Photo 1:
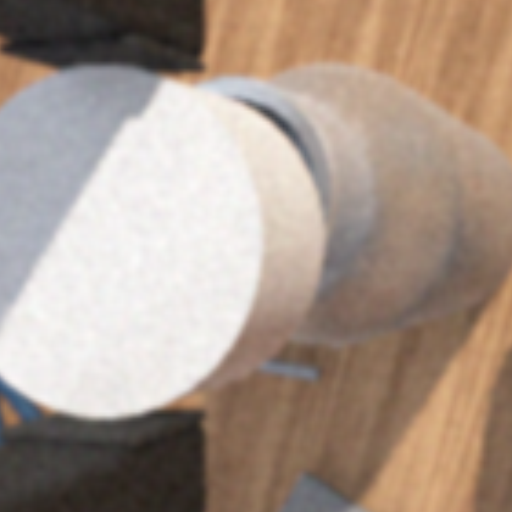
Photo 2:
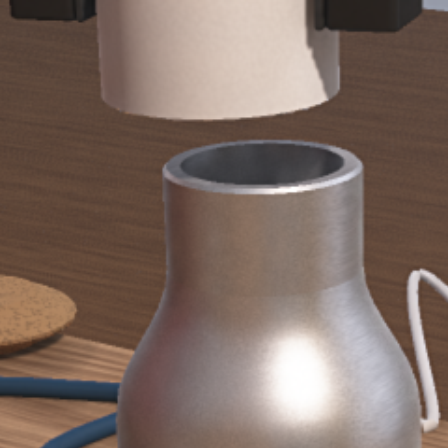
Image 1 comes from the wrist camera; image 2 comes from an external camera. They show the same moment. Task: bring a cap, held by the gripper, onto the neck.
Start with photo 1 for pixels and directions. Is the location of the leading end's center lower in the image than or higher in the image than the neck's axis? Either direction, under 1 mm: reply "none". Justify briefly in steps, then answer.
Leading end at [184, 241], neck at [226, 191]
Gap along the axis ≈ 11.2 mm
Pushed straight on, it lands at [222, 241]
Its miss has a component of 50.0 px toward the bottom of the picture
Scale that way ≈ 7.01 px/mm
Offset = 50.0 / 7.01 = 7.1 mm
=> Lower
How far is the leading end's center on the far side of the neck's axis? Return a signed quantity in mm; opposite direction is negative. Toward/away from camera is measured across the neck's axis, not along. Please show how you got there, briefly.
Photo 1: leading end at [184, 241], neck at [226, 191]
Photo 2: leading end at [220, 92], neck at [262, 163]
Let g be the gap along the axis, d the offset away from photo 1's camera, and s the offset downward in photo 1
s ≈ 7.1 mm
In photo 1 it looks 4.6 mm out along the axis: 0.44 g + 0.9 d - 0.05 s = 4.6
In photo 2 it looks 11.5 mm out along the axis: 0.97 g + 0.23 d + 0.1 s = 11.5
Solving: g = 11.1 mm, d = 0.1 mm
=> 0.1
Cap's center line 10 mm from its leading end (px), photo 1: [143, 241]
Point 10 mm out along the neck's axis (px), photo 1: [192, 187]
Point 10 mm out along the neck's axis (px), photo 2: [261, 102]
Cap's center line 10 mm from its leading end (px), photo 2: [218, 30]
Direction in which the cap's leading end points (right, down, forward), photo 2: [0.03, 0.90, 0.43]
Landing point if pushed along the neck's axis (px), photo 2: [222, 159]
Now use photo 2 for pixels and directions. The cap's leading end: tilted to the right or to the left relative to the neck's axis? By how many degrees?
0°
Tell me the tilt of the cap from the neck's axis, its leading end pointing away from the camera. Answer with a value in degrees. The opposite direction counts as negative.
0
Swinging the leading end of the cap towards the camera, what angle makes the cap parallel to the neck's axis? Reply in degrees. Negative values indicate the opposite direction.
0
